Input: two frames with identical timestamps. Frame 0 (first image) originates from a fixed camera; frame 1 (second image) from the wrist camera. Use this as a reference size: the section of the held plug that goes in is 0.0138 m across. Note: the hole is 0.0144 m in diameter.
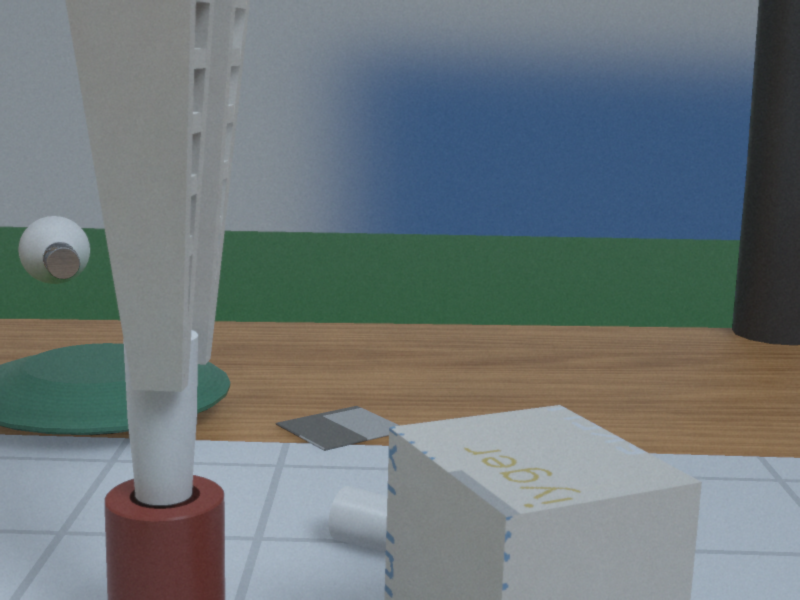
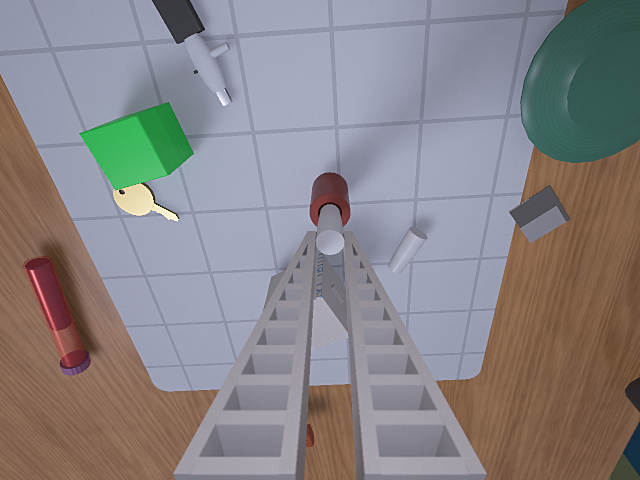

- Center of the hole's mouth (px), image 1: (165, 494)
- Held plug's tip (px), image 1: (163, 493)
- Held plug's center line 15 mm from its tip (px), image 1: (162, 425)
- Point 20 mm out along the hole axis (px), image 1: (163, 402)
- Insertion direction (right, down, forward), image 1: [-0.03, 0.97, 0.22]
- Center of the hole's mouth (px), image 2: (330, 213)
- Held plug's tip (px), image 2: (330, 213)
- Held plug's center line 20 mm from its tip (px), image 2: (330, 229)
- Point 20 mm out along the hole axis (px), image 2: (330, 229)
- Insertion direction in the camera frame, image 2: [0.00, -0.51, 0.86]
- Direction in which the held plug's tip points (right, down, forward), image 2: [0.00, -0.51, 0.86]
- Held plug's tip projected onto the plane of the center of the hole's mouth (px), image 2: (330, 213)
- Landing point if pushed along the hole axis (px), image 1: (163, 494)
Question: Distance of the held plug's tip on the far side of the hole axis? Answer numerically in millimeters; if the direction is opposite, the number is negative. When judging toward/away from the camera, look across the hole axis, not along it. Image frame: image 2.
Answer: -0.2
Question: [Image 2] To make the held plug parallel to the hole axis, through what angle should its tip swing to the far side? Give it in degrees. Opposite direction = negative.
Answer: 0
